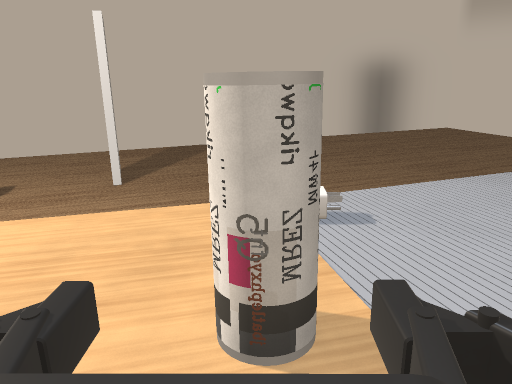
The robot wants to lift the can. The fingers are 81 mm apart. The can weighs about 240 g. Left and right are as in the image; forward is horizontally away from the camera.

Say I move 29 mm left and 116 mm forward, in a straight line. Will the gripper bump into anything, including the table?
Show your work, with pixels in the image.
Path of the gripper's tip: [233, 306] to [194, 195]
Height above the table: 67 mm to 67 mm
After 63 mm, a finger hits the can at [300, 214].
Answer: Yes.

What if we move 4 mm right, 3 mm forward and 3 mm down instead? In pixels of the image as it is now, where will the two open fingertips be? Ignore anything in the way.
[115, 307] and [380, 306]

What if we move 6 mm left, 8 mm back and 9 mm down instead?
[69, 351] and [356, 350]

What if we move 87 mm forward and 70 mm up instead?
[150, 68] and [327, 65]
